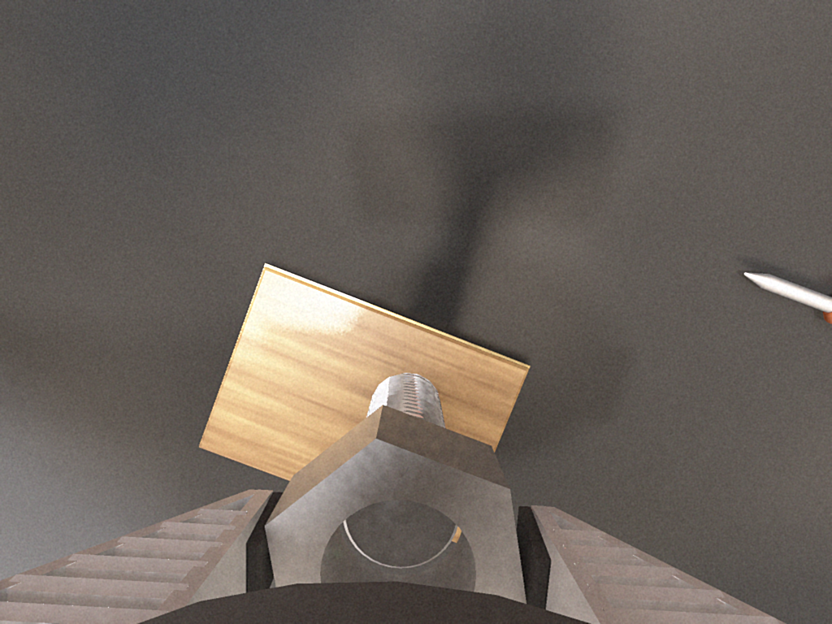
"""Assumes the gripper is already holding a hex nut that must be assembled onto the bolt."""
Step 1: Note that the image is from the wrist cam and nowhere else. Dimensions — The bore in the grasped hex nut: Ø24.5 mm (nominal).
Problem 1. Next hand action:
It's lined up and straight, so push it straight on.
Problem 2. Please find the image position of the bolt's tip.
(401, 513)
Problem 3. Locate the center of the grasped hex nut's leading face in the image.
(401, 515)
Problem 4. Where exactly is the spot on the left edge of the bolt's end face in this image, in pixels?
(345, 511)
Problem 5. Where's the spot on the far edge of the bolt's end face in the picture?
(398, 566)
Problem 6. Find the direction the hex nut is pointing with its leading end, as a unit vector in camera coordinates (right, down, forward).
[-0.01, -0.09, 1.00]
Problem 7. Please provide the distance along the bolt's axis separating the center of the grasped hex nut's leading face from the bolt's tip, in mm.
0.2 mm
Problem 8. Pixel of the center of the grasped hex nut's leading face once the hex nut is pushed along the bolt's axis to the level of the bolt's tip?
(401, 514)
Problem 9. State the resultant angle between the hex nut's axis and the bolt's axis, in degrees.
0°
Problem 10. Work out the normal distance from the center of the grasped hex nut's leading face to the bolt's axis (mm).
0.2 mm
